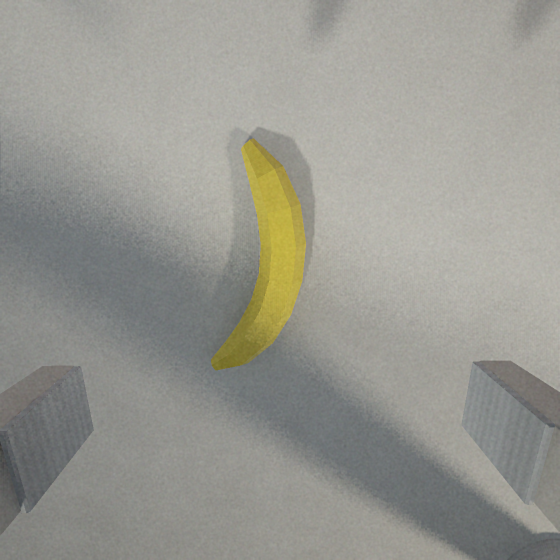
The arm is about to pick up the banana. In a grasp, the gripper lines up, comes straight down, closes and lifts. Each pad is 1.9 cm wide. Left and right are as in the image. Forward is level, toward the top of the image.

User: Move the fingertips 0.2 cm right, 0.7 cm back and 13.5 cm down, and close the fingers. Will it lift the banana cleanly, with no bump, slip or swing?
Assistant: Yes
